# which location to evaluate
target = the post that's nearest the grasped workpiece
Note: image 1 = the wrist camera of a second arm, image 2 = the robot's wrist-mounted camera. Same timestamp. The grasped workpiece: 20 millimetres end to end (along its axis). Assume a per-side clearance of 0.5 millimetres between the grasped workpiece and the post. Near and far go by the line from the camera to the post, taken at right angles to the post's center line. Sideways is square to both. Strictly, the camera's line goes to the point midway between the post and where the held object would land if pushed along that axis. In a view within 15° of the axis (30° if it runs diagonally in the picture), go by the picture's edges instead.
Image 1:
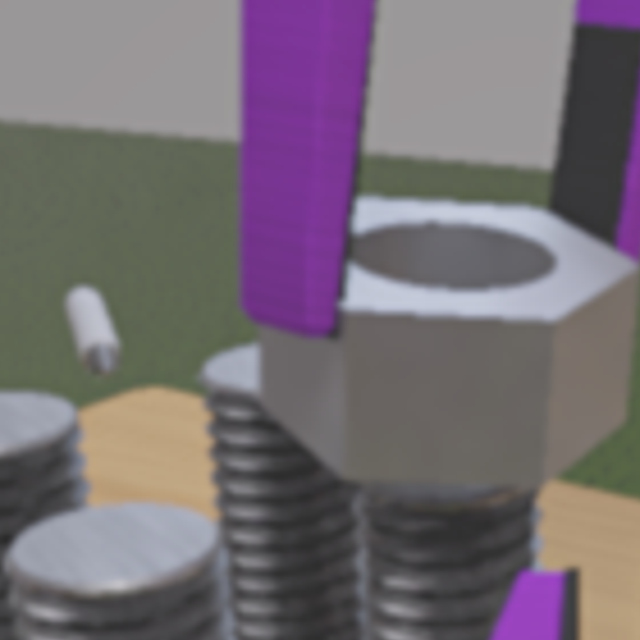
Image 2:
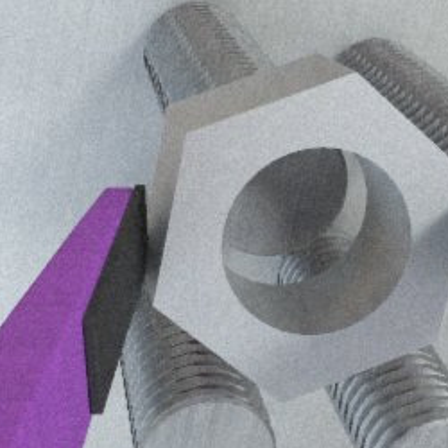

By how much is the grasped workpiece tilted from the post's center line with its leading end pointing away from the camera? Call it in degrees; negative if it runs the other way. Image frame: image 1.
+5
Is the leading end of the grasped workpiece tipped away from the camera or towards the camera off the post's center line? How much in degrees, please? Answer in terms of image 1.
away, 5°
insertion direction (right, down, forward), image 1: [-0.01, 0.90, 0.43]
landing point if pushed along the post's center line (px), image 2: [275, 187]
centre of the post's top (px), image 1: [446, 463]
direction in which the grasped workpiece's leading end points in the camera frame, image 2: [-0.23, -0.25, 0.94]
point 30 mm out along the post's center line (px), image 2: [324, 270]
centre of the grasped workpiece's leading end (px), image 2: [284, 202]
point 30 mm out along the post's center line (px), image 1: [436, 222]
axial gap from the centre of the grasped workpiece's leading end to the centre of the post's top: 0.006 m
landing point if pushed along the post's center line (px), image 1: [446, 463]
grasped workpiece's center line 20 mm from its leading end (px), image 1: [451, 257]
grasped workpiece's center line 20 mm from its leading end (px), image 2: [317, 242]
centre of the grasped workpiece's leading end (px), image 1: [444, 415]
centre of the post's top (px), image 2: [275, 187]
